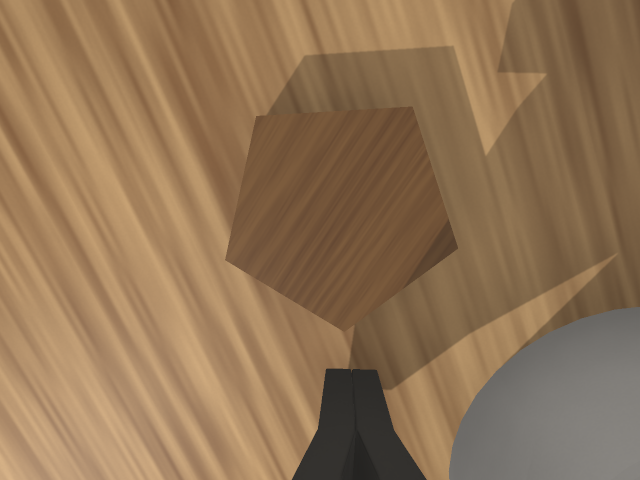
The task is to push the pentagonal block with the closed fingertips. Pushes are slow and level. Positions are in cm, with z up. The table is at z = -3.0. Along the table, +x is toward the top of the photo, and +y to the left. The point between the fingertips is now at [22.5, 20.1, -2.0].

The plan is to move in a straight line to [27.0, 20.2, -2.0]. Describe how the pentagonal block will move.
It slides along with almost no turn.

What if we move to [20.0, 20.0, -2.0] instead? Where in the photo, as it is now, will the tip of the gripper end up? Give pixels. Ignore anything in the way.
[351, 459]
